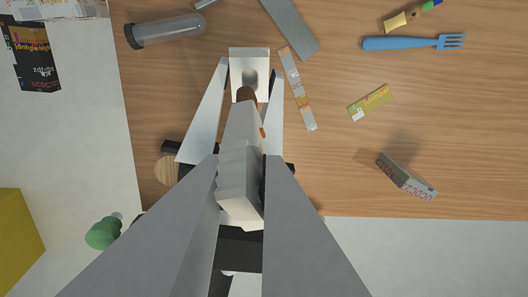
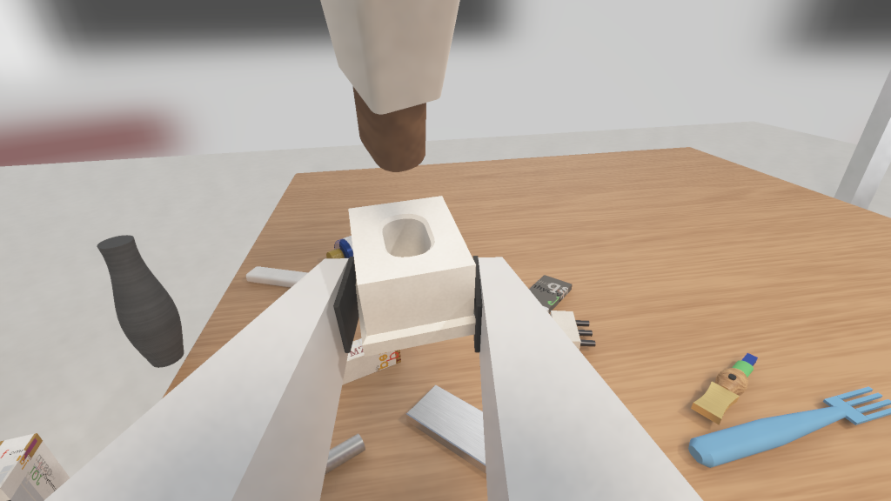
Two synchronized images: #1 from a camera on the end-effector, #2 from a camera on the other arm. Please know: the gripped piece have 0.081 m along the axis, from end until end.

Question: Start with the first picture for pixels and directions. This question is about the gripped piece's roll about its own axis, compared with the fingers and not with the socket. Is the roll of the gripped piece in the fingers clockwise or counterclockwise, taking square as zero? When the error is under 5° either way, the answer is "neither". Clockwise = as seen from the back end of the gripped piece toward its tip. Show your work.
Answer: Across its tip, its midline runs from (239, 98) to (255, 94)
Square in the fingers, that would run from (238, 96) to (255, 96)
So it's rolled about 15° counterclockwise
Answer: Counterclockwise

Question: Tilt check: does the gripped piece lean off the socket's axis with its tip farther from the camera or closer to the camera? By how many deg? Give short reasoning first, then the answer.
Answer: Tip at (247, 96)
50 mm back along its center line: (246, 158)
If it were straight, that would be at (245, 138)
The difference has a component of 22.7 px farther from the camera
At about 1.63 px/mm, that's 22.7 / 1.63 = 13.9 mm
Its back end leans asin(13.9 / 50) = 16° that way, so its tip points closer to the camera
Answer: Closer, 16°

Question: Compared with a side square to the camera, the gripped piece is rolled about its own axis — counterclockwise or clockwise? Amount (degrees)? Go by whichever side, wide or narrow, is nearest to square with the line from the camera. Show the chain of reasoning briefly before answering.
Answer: Across its tip, its midline runs from (239, 98) to (255, 94)
Square to the camera, that would run from (238, 96) to (255, 96)
So it's rolled about 19° counterclockwise
Answer: Counterclockwise, 19°

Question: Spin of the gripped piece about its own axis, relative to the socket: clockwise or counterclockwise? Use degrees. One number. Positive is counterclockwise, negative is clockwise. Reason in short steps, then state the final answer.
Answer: Across its tip, its midline runs from (239, 98) to (255, 94)
Matched to the socket, that would run from (238, 96) to (255, 96)
So it's rolled about 16° counterclockwise
Answer: 16

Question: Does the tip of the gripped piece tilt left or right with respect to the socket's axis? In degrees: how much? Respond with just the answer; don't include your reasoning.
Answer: Left, 1°
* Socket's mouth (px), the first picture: (249, 81)
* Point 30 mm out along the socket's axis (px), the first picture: (249, 98)
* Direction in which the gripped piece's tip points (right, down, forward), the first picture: [-0.03, -0.79, 0.62]
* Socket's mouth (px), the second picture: (405, 233)
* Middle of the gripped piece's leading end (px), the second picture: (392, 146)
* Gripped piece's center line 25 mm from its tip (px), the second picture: (385, 30)
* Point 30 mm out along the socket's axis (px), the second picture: (395, 119)
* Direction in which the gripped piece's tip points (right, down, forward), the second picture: [-0.06, 0.60, 0.80]
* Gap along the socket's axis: 24.5 mm
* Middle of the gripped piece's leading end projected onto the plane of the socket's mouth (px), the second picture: (401, 237)
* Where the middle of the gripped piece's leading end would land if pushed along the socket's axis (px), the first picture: (247, 82)
